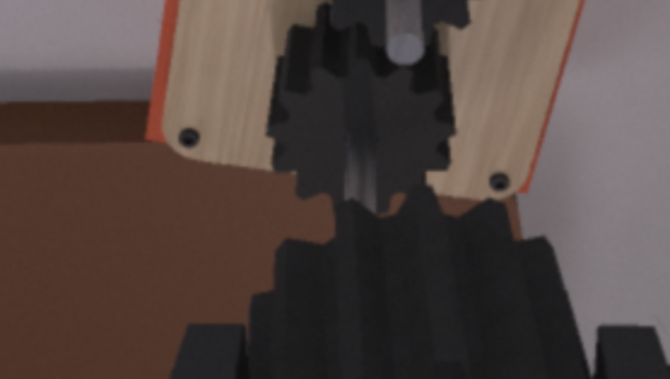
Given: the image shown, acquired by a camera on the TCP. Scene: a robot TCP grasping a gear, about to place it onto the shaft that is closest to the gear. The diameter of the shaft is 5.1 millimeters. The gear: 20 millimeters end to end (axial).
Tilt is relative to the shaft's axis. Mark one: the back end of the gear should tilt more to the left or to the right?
left

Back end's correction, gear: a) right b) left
b

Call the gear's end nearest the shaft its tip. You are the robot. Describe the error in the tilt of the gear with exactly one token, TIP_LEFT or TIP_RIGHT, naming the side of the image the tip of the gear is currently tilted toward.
TIP_LEFT

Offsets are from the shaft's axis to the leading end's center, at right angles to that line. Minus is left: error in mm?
-0.7 mm

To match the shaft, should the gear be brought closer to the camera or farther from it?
Closer

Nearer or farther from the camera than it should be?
farther

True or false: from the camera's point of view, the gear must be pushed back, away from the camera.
False
